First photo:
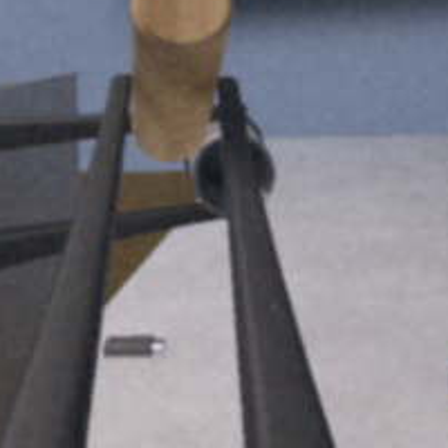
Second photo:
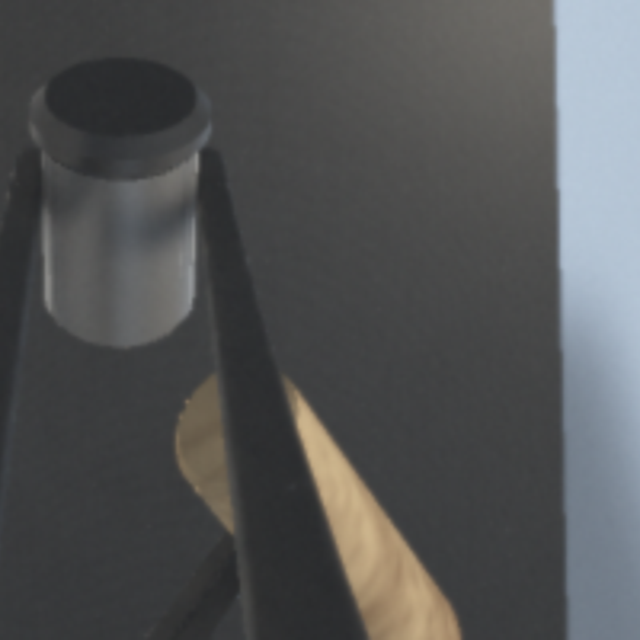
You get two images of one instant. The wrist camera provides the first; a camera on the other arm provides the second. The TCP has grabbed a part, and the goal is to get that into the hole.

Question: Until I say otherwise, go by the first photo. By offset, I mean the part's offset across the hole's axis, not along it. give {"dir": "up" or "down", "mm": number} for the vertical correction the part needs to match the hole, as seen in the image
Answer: {"dir": "down", "mm": 12.5}

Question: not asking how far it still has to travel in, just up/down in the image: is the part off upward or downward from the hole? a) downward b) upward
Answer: b

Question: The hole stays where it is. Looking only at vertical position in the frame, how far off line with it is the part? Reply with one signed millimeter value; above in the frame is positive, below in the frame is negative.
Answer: +12.5 mm

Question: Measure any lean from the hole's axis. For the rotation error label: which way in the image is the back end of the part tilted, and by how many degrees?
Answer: Right, 2°

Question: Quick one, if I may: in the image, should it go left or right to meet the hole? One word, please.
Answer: right

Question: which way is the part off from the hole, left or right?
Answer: left

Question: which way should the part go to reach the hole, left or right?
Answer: right

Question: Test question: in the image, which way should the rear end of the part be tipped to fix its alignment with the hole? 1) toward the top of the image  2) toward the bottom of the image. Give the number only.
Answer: 2
